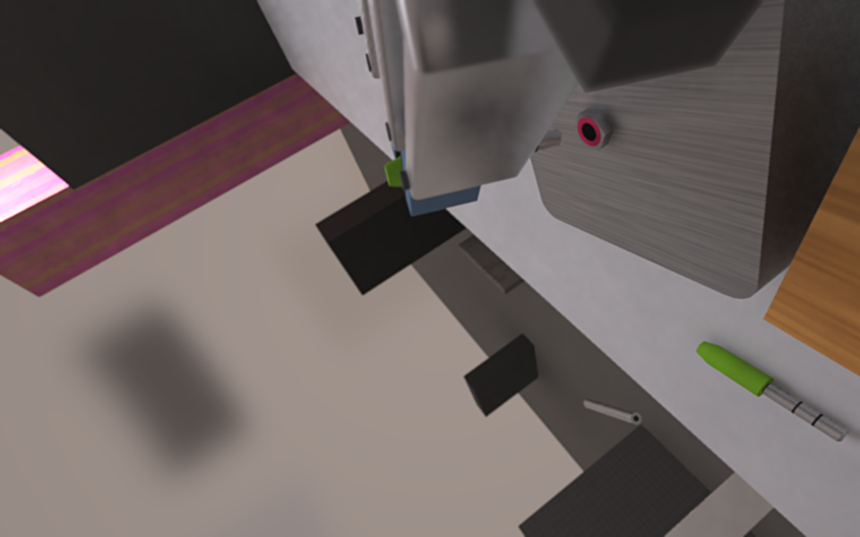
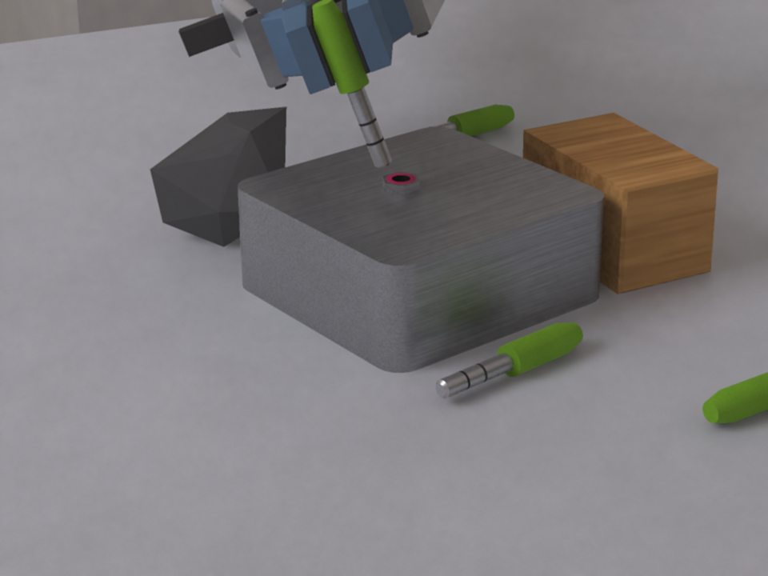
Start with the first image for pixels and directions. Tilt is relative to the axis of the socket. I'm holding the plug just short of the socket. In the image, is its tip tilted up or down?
Down
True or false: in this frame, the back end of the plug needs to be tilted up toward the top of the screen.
False
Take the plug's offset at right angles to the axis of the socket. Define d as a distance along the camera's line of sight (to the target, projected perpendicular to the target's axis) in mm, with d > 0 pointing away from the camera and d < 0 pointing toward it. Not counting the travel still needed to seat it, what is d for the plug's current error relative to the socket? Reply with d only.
6
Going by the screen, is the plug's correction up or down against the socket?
The correction is down on the screen.
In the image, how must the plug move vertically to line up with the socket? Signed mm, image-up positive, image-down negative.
-4 mm
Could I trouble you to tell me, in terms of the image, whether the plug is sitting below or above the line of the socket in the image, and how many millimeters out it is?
Above, 4 mm
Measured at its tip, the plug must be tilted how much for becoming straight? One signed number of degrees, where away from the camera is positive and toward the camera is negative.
+5.2°
